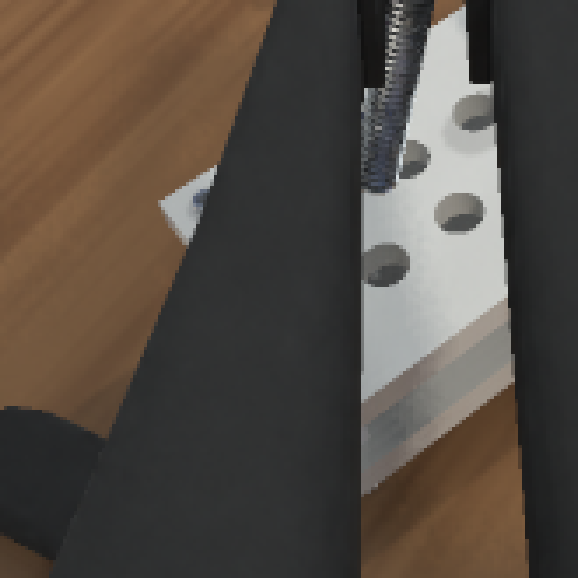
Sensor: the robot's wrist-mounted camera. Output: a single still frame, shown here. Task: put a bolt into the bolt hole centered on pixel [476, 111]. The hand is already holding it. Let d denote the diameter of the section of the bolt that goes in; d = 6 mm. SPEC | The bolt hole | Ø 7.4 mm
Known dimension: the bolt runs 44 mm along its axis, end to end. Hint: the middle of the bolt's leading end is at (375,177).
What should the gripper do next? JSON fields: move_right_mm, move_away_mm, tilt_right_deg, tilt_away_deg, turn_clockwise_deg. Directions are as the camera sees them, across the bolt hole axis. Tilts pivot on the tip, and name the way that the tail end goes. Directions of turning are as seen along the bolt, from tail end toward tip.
{"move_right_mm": 15.6, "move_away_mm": 28.2, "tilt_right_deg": -17, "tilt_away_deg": 1, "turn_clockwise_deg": 0}

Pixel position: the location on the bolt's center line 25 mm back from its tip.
(402,37)

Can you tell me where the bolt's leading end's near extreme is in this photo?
(378,195)

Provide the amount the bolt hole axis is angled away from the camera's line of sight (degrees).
41 degrees

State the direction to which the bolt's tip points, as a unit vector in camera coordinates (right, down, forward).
[-0.14, 0.73, 0.66]

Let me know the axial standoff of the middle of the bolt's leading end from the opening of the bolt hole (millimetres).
24.2 mm

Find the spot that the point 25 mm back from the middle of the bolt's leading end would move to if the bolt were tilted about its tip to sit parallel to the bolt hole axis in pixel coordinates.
(337,43)

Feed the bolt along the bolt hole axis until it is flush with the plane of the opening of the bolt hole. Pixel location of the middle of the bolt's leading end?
(406,287)
